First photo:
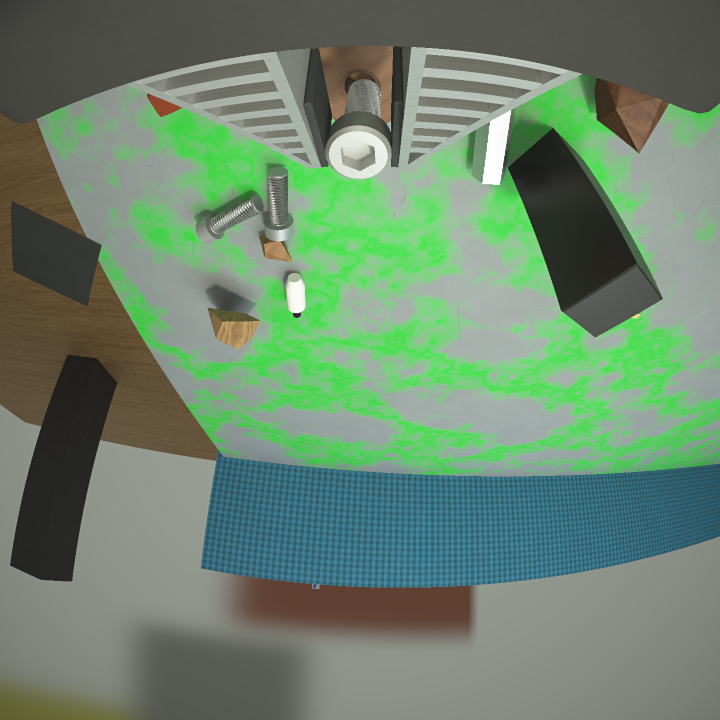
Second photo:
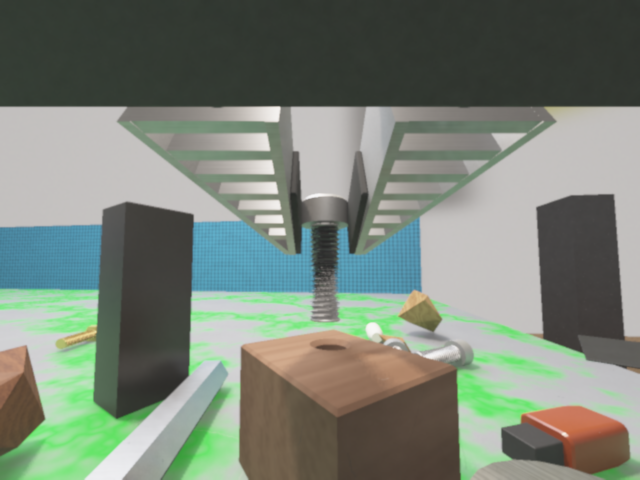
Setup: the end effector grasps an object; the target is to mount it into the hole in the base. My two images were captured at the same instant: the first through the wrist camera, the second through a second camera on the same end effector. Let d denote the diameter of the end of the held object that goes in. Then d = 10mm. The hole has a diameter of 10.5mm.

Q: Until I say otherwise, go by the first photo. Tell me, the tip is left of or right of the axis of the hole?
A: Right

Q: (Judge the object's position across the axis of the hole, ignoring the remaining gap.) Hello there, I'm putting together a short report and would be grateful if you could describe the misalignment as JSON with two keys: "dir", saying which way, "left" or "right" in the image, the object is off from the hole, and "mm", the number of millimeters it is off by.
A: {"dir": "right", "mm": 1.6}

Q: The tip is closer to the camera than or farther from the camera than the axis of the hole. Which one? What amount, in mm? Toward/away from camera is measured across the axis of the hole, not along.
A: 1.3 mm closer

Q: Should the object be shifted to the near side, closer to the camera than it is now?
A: No

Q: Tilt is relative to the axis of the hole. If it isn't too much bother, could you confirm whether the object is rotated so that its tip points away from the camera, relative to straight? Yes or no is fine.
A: No

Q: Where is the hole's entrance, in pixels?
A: (360, 87)

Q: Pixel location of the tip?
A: (364, 92)

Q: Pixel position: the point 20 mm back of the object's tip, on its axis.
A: (361, 119)

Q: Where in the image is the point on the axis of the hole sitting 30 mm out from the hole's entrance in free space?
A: (354, 123)

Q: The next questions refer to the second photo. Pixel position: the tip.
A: (325, 320)

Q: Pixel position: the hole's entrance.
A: (330, 343)

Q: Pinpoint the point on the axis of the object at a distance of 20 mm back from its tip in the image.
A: (324, 258)

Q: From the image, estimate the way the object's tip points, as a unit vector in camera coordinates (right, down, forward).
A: [0.00, 0.99, -0.11]

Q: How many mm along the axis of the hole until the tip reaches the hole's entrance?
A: 7.6 mm

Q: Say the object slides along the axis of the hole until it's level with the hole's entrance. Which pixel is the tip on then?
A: (325, 344)

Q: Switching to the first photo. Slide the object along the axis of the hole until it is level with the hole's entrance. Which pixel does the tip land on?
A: (365, 84)
